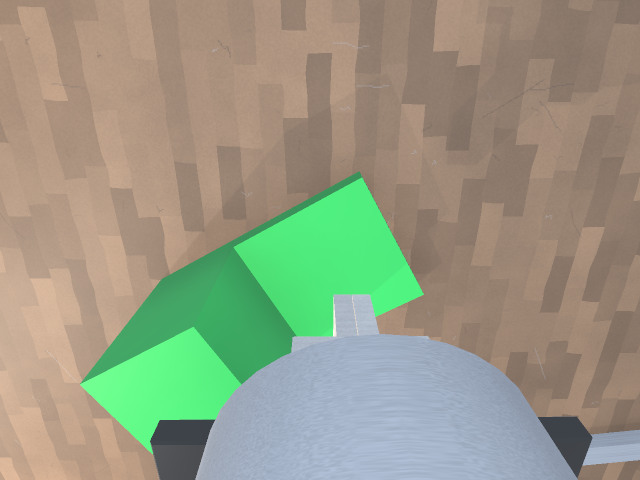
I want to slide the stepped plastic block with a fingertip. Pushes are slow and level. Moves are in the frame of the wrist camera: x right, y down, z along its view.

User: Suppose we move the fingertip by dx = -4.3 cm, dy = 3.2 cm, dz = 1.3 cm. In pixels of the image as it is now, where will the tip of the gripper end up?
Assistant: (225, 400)

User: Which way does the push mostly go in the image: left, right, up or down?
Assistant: left

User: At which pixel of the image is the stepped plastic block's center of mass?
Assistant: (242, 335)

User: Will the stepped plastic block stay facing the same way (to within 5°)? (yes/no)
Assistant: no

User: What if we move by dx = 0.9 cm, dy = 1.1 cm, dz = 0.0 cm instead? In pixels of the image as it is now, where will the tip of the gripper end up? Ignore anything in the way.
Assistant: (378, 353)

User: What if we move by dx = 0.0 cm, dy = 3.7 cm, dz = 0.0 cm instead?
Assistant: (350, 434)

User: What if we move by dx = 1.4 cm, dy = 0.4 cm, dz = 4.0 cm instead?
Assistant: (377, 308)

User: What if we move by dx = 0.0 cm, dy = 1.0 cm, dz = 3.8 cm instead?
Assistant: (343, 324)
